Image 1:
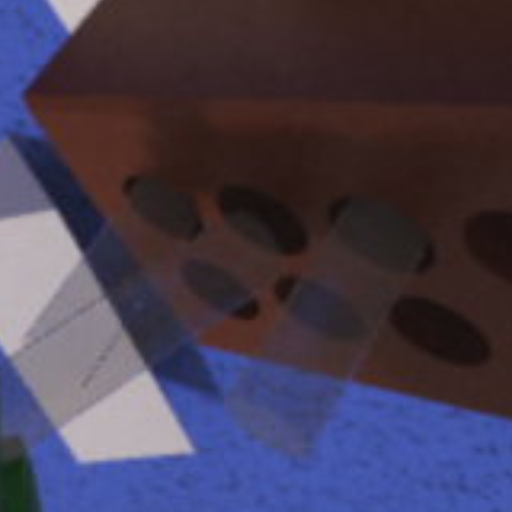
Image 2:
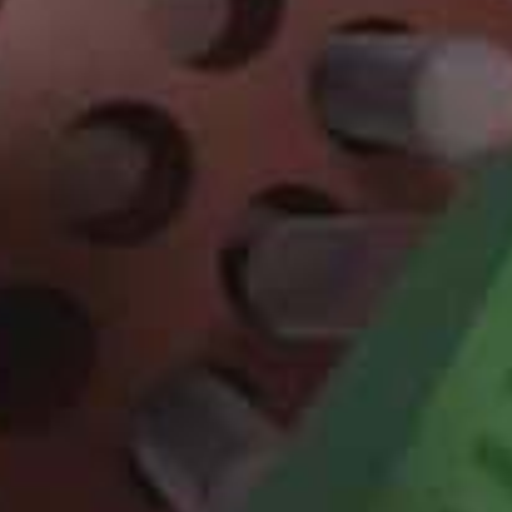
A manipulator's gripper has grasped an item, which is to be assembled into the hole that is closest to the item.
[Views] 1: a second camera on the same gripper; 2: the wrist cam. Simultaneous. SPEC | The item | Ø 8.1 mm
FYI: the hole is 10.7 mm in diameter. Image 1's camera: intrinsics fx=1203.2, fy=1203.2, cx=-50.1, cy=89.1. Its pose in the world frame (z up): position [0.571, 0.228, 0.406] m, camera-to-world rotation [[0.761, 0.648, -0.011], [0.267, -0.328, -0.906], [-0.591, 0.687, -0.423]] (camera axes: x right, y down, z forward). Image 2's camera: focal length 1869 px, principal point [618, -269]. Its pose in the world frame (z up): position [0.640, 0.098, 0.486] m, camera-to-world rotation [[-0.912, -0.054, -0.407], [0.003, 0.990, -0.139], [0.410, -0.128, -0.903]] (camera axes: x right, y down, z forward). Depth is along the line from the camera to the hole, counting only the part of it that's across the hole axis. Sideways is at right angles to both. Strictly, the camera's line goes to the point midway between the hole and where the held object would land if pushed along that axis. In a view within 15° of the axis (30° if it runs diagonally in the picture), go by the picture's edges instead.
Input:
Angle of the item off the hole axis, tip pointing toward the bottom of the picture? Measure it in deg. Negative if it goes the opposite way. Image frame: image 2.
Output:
+14
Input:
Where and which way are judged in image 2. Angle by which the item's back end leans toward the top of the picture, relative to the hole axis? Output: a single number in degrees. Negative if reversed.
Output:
+14
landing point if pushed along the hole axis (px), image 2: [278, 271]
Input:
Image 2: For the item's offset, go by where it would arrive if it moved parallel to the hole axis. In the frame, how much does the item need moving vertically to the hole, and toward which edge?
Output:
1 mm, toward the top edge
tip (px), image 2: [288, 276]
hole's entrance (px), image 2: [288, 255]
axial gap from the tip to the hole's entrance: 3 mm
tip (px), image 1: [258, 243]
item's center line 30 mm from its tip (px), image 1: [20, 401]
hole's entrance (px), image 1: [261, 220]
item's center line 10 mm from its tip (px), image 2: [368, 276]
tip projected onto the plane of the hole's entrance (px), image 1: [272, 222]
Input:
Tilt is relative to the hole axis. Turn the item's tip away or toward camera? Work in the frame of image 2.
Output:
away
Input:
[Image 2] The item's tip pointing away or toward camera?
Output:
toward
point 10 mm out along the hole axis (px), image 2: [323, 273]
